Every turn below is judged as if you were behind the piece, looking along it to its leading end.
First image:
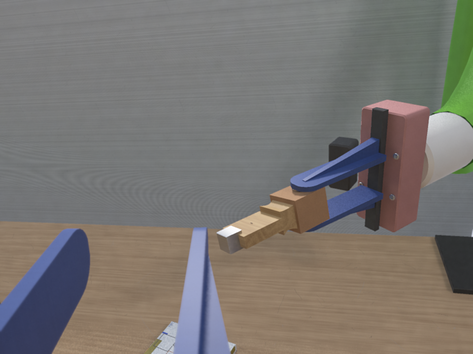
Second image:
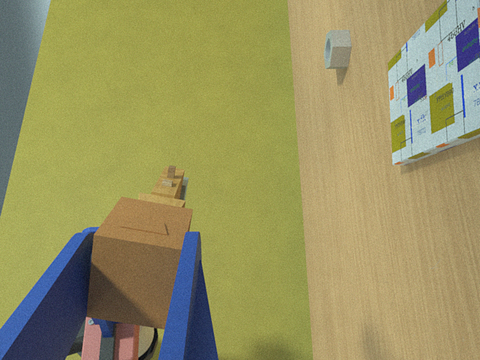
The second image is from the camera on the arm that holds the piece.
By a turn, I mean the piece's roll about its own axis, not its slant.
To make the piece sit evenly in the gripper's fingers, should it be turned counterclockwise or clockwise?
counterclockwise
